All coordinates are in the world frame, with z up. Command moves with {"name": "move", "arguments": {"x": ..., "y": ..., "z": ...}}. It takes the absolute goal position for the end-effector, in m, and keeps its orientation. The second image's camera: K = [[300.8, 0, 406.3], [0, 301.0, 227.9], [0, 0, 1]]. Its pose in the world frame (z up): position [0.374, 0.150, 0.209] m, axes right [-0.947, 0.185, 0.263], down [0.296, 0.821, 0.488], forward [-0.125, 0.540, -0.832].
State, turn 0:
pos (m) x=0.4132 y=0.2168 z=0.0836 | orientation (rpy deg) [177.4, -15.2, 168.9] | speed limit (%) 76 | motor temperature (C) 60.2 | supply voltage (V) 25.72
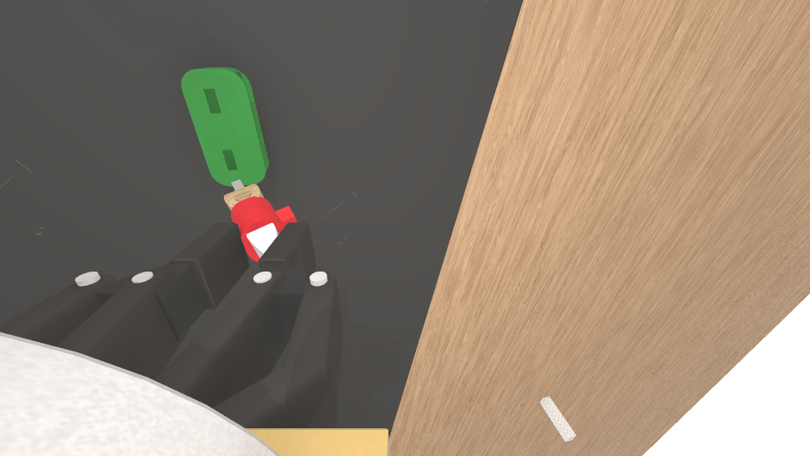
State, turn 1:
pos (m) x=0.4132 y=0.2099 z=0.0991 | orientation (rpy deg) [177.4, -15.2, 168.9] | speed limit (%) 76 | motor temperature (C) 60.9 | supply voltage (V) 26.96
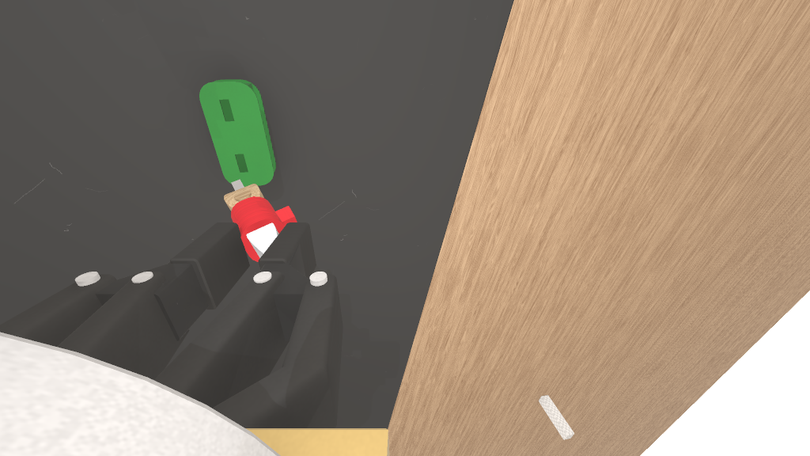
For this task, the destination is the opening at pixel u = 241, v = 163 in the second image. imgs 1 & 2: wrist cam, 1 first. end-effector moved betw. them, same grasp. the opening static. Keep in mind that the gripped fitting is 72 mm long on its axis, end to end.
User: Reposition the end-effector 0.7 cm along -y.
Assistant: {"name": "move", "arguments": {"x": 0.4132, "y": 0.2029, "z": 0.0991}}

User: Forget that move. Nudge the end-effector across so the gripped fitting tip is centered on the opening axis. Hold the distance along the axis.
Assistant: {"name": "move", "arguments": {"x": 0.4155, "y": 0.2041, "z": 0.0991}}
